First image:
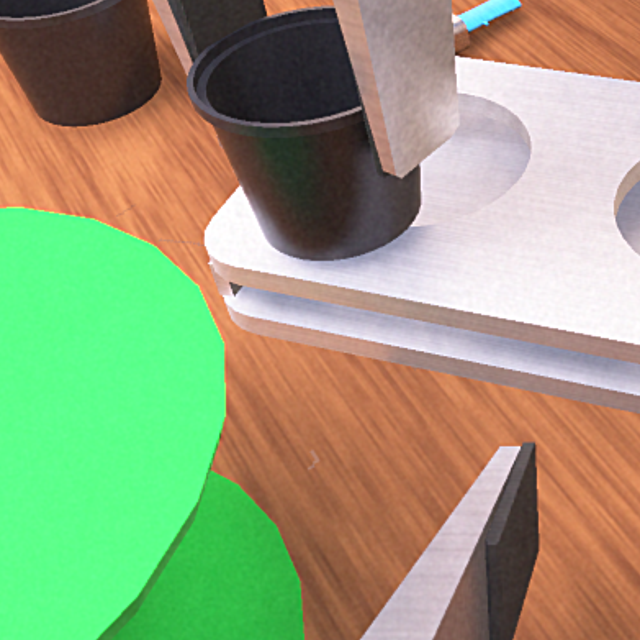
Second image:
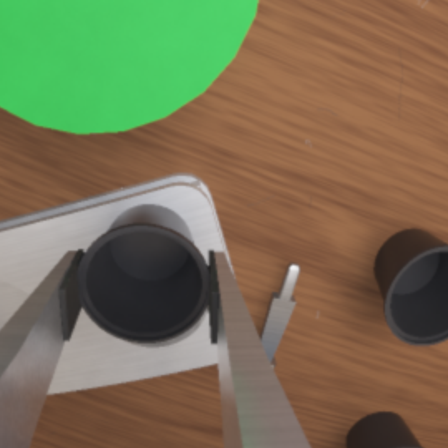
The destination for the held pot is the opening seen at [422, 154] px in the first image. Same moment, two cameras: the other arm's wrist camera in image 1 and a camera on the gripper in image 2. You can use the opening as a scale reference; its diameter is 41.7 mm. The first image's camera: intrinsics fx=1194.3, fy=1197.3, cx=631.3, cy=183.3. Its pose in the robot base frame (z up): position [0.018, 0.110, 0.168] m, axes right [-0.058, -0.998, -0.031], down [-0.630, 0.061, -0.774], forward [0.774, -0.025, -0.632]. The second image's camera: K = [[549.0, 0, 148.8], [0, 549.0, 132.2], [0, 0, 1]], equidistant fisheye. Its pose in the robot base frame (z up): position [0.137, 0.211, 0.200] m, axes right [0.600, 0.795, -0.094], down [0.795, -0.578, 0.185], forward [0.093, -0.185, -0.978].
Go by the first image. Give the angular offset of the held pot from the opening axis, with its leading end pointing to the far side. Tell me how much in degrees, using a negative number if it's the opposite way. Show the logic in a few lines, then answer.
If it were straight, the held pot would be seen about 51° from end-on
It's seen about 54° from end-on
Its tail end leans 54 - 51 = 3° to the far side, so its leading end points to the near side
=> -3
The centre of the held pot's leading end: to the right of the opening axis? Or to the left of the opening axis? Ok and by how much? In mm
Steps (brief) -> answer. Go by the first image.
Leading end at (341, 209), opening at (422, 154)
Gap along the axis ≈ 1.5 mm
Pushed straight in, it lands at (343, 215)
Its miss has a component of 89.8 px left
Scale that way ≈ 5.52 px/mm
Offset = 89.8 / 5.52 = 16.3 mm
=> Left, 16.3 mm
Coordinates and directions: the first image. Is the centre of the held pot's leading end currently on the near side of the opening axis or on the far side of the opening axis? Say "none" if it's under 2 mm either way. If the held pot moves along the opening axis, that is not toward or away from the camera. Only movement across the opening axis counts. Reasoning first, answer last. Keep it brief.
The first image: leading end at (341, 209), opening at (422, 154)
The second image: leading end at (149, 244), opening at (149, 297)
Let g be the gap along the axis, d the offset away from the first image's camera, and s the offset to the right in the first image
s ≈ -16.3 mm
In the first image it looks -7.2 mm out along the axis: 0.8 g + 0.6 d + 0.03 s = -7.2
In the second image it looks -3.4 mm across the axis (right is positive): 0.87 d - 0.5 s = -3.4
Solving: g = 1.6 mm, d = -13.3 mm
=> Near side
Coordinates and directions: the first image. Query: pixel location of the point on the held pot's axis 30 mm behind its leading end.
(307, 64)
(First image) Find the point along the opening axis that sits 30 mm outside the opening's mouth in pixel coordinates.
(397, 18)
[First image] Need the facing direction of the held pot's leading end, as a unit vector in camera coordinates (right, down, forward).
[0.04, 0.80, 0.60]
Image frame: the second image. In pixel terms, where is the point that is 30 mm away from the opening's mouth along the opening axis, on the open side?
(140, 343)
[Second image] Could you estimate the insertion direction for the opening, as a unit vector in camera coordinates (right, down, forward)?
[0.09, -0.18, 0.98]
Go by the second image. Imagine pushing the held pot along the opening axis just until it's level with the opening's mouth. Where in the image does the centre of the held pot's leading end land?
(150, 242)
